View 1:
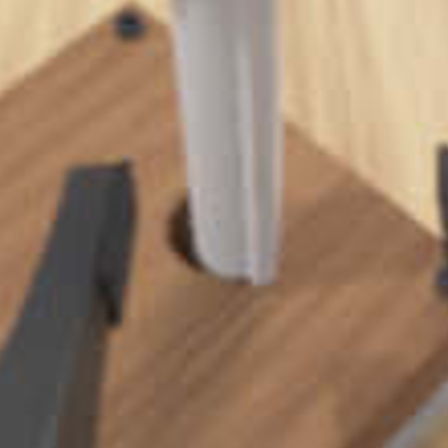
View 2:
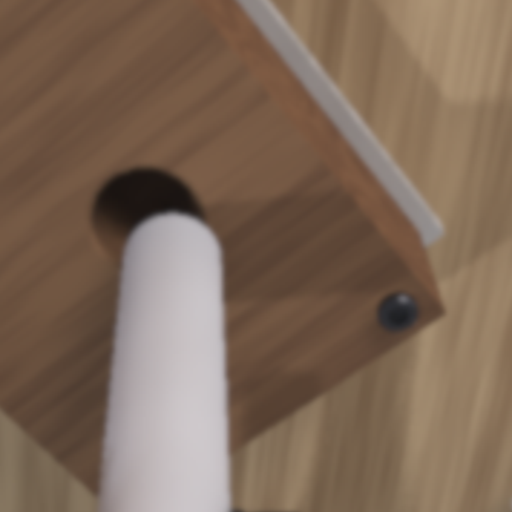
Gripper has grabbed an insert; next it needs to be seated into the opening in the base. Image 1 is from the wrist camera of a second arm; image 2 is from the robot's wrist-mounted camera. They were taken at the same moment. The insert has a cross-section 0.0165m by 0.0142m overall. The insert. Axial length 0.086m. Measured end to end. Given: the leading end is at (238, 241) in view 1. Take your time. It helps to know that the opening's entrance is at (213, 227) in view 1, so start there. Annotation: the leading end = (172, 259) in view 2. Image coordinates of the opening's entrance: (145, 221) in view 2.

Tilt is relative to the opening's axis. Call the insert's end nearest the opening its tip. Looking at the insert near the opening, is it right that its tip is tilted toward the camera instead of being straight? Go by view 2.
No

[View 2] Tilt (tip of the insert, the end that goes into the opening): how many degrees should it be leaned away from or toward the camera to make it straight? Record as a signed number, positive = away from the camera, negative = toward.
-3°

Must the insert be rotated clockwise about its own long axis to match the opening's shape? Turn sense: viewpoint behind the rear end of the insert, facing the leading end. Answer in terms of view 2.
No

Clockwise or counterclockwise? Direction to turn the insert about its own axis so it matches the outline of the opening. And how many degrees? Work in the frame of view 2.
16° counterclockwise

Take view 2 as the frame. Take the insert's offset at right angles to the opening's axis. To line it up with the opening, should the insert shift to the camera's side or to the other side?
the camera's side

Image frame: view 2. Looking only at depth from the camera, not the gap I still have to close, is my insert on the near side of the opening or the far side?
It's on the far side.

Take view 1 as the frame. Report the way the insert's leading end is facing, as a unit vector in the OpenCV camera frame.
[0.00, 0.63, 0.78]

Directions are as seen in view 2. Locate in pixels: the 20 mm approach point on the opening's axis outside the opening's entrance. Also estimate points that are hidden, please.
(143, 288)

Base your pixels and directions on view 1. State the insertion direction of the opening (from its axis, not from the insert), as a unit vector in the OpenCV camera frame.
[-0.02, 0.58, 0.81]

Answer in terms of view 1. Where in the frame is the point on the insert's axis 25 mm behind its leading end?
(233, 150)

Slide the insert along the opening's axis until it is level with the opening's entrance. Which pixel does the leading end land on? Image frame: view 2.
(172, 250)

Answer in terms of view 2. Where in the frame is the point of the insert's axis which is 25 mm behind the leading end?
(169, 339)

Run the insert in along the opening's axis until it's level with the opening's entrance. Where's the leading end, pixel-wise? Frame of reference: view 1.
(239, 249)

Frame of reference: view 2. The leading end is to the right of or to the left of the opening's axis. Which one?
Right

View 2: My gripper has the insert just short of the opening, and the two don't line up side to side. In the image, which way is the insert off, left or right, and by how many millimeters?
Right, 4.0 mm

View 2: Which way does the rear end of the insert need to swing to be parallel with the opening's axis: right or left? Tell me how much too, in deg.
1° right
